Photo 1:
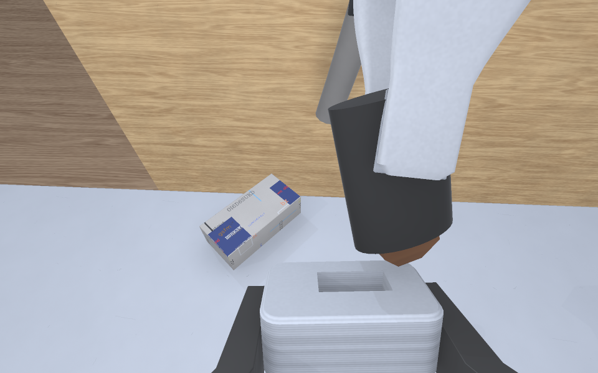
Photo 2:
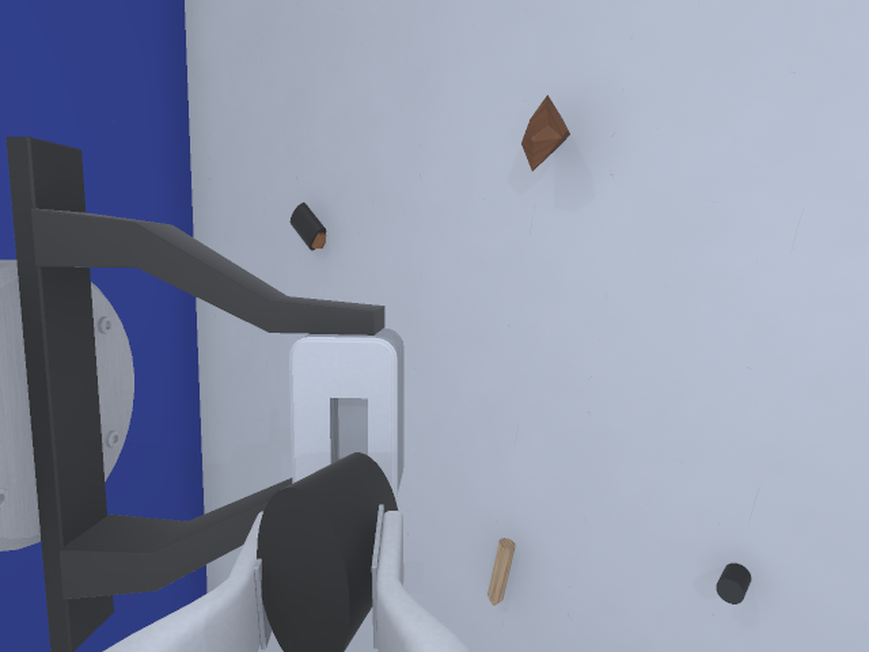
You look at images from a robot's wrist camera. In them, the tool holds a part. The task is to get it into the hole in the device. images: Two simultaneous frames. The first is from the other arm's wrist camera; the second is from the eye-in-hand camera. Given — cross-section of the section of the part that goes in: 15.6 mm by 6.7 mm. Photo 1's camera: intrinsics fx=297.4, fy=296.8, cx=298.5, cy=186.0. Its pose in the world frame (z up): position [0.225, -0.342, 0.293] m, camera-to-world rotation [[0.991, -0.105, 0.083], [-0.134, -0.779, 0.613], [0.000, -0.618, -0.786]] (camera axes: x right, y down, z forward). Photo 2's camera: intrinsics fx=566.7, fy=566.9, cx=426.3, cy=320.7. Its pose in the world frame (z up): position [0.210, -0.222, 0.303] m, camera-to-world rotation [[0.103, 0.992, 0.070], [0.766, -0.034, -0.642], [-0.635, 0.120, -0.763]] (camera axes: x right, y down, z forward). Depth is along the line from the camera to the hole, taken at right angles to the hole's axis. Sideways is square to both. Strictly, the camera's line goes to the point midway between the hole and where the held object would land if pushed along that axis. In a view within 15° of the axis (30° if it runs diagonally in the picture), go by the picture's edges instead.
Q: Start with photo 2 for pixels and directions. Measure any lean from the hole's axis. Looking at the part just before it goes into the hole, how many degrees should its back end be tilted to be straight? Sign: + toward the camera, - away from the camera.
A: -8°

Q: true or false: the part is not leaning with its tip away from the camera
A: false

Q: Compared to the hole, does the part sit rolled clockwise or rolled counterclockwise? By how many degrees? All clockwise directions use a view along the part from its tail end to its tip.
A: counterclockwise, 14°

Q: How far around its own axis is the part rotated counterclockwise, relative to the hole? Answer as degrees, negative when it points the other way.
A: 14

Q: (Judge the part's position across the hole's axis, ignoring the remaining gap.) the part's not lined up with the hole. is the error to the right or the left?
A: to the right

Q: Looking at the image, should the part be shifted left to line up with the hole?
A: Yes

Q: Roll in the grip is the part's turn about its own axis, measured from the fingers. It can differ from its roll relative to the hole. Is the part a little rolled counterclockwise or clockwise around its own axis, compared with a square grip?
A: counterclockwise

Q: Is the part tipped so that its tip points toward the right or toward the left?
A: Its tip points toward the right.

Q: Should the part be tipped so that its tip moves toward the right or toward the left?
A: Its tip should move toward the left.

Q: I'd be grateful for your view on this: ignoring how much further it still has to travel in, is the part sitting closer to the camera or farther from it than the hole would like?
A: farther

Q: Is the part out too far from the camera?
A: Yes
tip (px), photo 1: (406, 259)
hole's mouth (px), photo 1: (352, 280)
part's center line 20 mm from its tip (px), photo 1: (399, 192)
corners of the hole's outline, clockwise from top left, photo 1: (316, 272), (383, 270), (392, 290), (318, 292)
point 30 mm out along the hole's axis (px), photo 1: (355, 162)
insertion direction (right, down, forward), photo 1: [0.03, 0.96, 0.27]
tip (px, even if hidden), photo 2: (377, 507)
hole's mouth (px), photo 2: (349, 436)
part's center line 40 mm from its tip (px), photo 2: (312, 570)
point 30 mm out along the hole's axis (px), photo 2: (314, 493)
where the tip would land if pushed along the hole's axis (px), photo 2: (378, 503)
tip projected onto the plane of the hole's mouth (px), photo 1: (406, 265)
